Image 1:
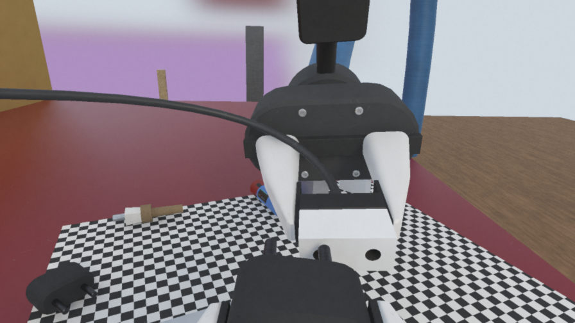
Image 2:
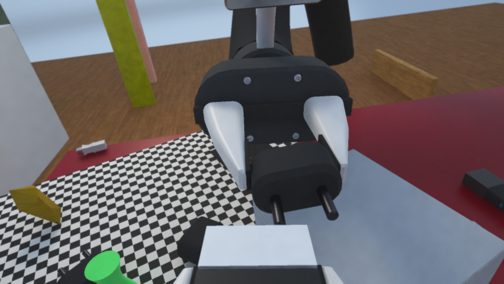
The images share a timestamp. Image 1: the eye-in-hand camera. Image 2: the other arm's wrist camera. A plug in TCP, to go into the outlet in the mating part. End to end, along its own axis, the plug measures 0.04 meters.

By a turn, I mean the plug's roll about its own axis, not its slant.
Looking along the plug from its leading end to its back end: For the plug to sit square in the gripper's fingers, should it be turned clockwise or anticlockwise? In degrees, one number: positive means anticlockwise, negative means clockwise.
-10
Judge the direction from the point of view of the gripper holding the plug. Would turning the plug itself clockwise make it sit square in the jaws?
no
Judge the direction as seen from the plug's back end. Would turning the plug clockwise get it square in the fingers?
no
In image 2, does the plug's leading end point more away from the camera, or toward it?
toward
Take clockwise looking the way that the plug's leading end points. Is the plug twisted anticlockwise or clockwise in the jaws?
clockwise
